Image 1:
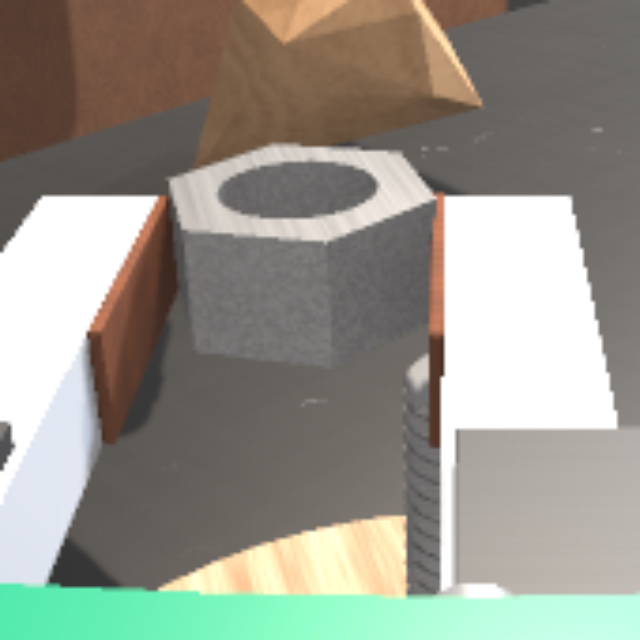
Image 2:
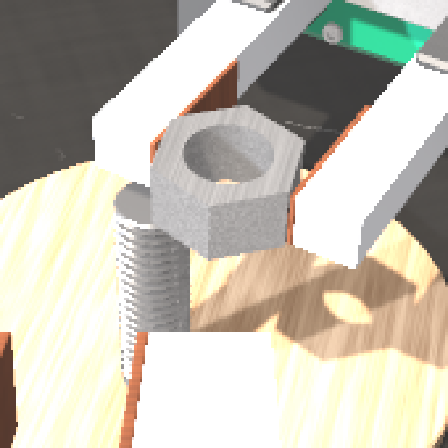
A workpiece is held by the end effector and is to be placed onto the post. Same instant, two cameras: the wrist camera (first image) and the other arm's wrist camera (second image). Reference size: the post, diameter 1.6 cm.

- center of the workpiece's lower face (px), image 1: [304, 306]
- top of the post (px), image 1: [474, 377]
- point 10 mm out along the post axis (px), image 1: [474, 294]
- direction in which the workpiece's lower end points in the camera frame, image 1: [0.01, 0.91, 0.41]
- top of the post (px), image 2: [151, 201]
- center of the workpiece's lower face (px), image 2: [226, 209]
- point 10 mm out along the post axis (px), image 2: [151, 161]
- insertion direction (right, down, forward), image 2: [-0.02, 0.65, 0.76]
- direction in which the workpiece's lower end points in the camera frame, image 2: [-0.03, 0.64, 0.77]
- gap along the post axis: 7.5 mm
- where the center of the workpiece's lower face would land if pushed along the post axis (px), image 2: [225, 239]
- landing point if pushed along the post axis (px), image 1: [308, 367]
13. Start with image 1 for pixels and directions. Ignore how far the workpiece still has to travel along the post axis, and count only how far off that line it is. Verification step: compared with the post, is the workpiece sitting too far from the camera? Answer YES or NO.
YES
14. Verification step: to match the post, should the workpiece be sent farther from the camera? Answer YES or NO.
NO
